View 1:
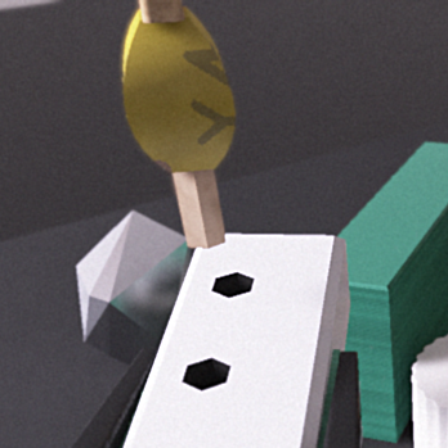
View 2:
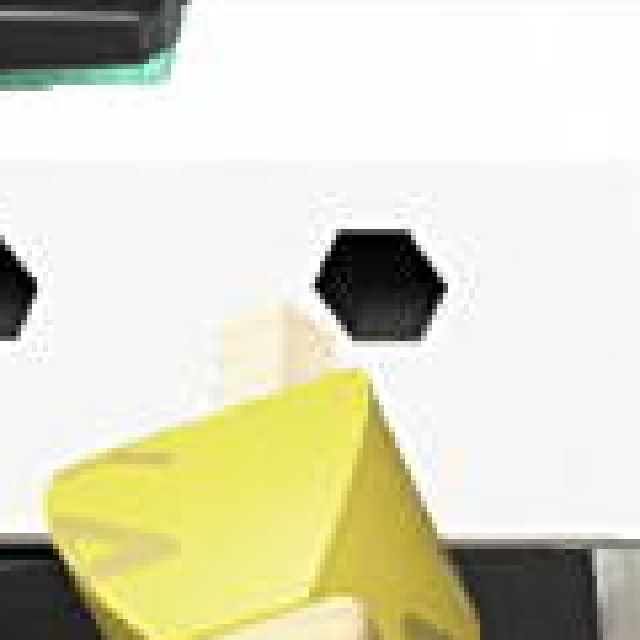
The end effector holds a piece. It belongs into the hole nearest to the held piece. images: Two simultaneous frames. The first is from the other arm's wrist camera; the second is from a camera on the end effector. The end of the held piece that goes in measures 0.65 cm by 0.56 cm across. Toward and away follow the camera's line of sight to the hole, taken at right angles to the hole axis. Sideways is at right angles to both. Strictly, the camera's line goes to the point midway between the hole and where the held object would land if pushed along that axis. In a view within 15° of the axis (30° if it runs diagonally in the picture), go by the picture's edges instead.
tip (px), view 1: (206, 240)
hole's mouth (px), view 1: (233, 284)
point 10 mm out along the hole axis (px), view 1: (222, 230)
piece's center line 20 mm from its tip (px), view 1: (179, 99)
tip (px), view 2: (277, 354)
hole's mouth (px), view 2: (380, 286)
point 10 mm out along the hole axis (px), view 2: (353, 380)
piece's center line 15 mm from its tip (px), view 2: (269, 502)
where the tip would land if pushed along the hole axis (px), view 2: (307, 257)
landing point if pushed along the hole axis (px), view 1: (218, 298)

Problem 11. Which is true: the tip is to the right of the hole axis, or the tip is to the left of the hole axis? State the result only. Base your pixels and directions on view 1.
left

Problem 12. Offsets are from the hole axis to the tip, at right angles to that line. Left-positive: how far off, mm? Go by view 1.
2.6 mm

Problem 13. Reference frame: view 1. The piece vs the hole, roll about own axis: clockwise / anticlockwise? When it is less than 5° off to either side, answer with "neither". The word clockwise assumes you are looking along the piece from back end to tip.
anticlockwise

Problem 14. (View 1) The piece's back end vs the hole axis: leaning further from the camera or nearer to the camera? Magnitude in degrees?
8° further

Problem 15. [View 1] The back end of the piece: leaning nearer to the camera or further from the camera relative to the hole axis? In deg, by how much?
8° further

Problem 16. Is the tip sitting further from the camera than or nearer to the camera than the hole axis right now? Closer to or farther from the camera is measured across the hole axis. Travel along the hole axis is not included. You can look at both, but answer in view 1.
nearer
